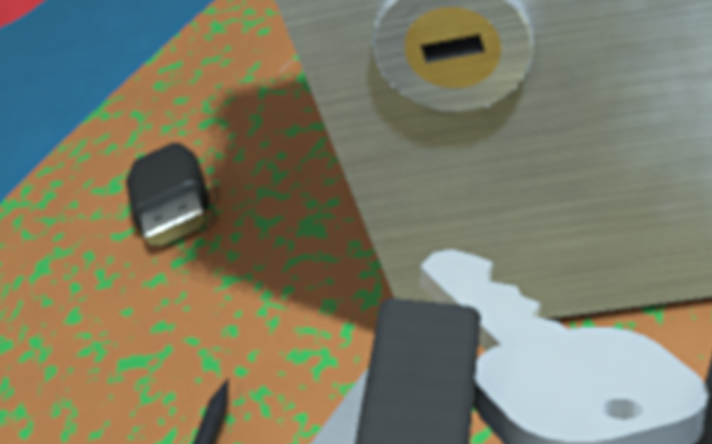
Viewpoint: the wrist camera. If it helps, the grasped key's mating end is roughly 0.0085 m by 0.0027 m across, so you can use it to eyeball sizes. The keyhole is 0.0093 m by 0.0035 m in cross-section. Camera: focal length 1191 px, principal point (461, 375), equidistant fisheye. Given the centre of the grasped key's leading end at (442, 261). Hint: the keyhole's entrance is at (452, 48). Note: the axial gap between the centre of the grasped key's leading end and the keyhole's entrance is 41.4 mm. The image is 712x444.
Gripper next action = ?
Tilt the grasped key's tail end 25 degrees left and 22 degrees farther from the camera, pivoting on its tip. Turn it 18 degrees counterclockwise, as seen from its tail end. Move the grasped key 1.5 mm left and 5.1 mm closer to the camera. Then slide it straight in.
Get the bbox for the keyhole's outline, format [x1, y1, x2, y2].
[419, 33, 485, 63]
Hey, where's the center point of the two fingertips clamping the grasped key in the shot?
(587, 392)
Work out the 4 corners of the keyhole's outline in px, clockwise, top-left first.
(419, 44), (480, 33), (485, 52), (425, 63)
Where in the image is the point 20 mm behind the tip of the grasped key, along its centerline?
(513, 326)
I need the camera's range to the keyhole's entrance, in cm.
17.9 cm
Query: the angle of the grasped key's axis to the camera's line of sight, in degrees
33
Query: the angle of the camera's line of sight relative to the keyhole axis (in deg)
33
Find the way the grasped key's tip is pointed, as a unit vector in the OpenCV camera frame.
[-0.41, -0.44, 0.80]
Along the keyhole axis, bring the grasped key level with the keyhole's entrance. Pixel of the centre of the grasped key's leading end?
(459, 77)
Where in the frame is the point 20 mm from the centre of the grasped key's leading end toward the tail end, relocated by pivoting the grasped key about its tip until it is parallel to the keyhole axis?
(431, 380)
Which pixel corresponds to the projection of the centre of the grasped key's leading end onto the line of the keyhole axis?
(433, 229)
